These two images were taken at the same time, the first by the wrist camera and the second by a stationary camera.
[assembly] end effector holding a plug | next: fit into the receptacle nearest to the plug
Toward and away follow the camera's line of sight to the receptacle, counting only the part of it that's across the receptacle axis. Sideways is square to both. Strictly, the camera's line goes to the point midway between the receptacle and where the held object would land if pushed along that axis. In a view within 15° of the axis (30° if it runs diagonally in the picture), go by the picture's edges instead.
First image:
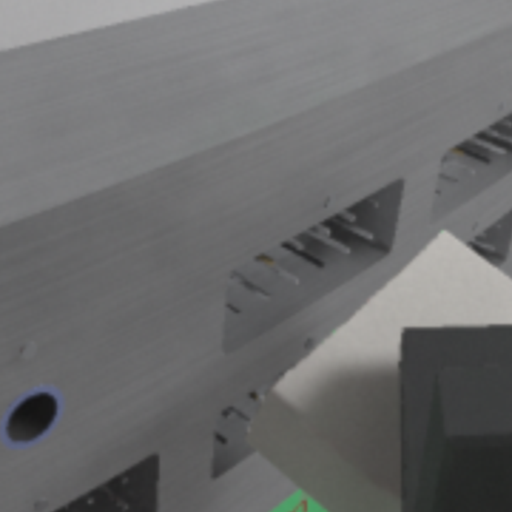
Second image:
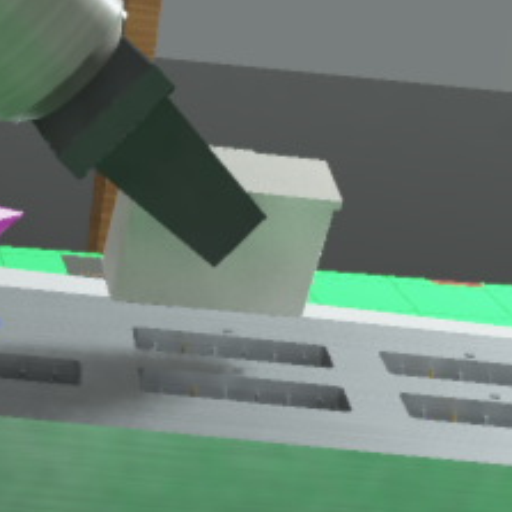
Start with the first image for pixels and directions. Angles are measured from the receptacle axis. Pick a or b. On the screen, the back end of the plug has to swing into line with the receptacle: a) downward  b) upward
b
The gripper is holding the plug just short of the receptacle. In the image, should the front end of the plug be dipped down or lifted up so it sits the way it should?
down
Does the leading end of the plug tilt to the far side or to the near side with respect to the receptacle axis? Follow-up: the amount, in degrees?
15° to the near side
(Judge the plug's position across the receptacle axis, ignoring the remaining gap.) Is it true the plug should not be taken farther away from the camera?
No
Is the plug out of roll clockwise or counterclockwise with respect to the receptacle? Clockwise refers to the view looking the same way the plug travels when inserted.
counterclockwise
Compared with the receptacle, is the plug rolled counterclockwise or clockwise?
counterclockwise
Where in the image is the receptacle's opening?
(320, 261)
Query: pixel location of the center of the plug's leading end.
(350, 331)
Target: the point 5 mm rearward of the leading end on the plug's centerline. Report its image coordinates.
(378, 354)
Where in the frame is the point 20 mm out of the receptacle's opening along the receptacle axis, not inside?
(436, 323)
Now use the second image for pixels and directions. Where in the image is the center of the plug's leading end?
(201, 289)
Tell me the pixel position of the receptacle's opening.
(232, 347)
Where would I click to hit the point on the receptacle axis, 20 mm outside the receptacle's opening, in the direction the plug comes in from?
(245, 249)
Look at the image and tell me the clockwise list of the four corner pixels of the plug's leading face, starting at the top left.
(99, 259), (289, 277), (303, 318), (109, 301)
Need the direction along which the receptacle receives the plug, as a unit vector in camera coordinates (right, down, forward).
[-0.13, 0.97, 0.19]
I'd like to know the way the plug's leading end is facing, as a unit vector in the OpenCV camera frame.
[-0.22, 0.86, 0.46]
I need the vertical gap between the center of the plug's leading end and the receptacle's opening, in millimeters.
12
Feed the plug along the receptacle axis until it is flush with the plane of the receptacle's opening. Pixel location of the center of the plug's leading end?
(194, 346)
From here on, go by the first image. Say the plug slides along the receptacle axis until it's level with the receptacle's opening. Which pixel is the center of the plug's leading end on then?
(283, 292)
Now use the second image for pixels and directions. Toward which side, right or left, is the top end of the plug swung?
right
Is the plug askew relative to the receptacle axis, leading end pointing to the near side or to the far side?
far side
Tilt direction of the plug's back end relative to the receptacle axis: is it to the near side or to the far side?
near side
